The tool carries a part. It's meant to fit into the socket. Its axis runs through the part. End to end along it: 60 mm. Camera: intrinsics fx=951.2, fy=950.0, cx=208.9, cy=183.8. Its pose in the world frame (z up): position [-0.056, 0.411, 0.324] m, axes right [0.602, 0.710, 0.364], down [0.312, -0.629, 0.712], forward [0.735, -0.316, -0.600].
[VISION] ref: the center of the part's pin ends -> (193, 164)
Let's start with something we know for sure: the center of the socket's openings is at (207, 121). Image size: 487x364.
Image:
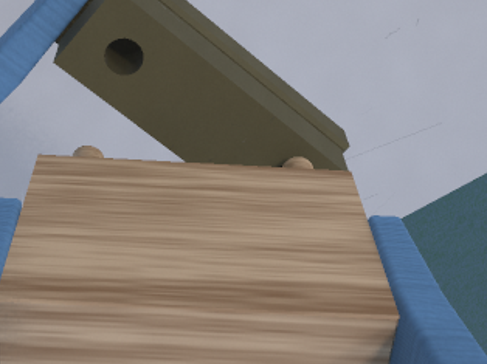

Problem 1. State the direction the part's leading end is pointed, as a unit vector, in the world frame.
[0.48, 0.01, -0.88]

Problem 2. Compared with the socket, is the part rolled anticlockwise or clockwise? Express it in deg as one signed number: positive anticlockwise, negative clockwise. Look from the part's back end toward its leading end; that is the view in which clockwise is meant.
37

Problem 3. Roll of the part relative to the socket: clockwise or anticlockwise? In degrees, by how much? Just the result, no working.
37 deg anticlockwise

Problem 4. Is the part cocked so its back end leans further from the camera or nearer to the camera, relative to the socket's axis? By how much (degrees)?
0 deg

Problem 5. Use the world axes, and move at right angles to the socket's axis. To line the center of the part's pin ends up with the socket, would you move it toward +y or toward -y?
+y

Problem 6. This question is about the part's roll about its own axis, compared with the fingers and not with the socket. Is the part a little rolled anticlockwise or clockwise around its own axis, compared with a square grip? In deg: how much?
0 deg

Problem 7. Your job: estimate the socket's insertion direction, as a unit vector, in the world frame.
[0.48, 0.00, -0.88]

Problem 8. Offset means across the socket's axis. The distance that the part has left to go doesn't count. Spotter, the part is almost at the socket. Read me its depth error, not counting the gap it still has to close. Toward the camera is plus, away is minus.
-9.0 mm

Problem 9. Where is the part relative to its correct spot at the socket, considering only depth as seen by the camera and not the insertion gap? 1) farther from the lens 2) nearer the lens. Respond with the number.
1

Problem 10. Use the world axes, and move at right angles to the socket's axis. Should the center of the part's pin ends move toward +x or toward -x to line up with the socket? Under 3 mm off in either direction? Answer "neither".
-x

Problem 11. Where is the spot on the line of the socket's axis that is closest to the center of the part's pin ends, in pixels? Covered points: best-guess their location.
(207, 124)

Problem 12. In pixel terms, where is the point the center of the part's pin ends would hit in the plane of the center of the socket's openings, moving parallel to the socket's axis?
(193, 161)

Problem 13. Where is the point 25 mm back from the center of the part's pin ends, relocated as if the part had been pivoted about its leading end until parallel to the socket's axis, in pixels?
(195, 226)
